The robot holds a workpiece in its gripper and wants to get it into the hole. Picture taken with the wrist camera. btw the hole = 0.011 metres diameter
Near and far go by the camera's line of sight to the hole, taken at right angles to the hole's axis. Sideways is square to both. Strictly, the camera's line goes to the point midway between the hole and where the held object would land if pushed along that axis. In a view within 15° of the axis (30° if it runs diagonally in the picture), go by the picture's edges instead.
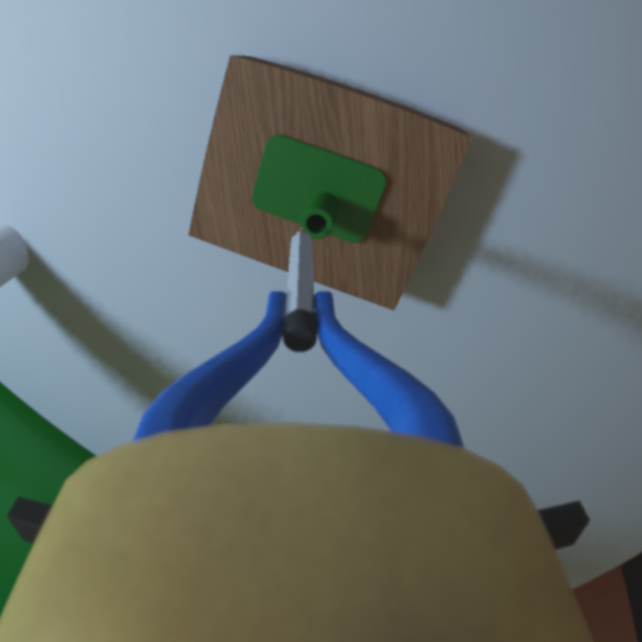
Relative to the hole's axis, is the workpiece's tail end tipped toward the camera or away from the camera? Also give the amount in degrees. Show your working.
Leading end at (302, 228)
50 mm back along its center line: (301, 265)
If it were straight, that would be at (279, 271)
The difference has a component of 14.1 px toward the camera
At about 2.11 px/mm, that's 14.1 / 2.11 = 6.7 mm
Its tail end leans asin(6.7 / 50) = 8° that way, so its leading end points away from the camera
So: toward, 8°
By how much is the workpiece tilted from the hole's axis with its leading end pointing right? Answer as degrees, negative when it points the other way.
-8
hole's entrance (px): (316, 224)
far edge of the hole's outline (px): (312, 232)
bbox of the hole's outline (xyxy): [306, 214, 326, 233]
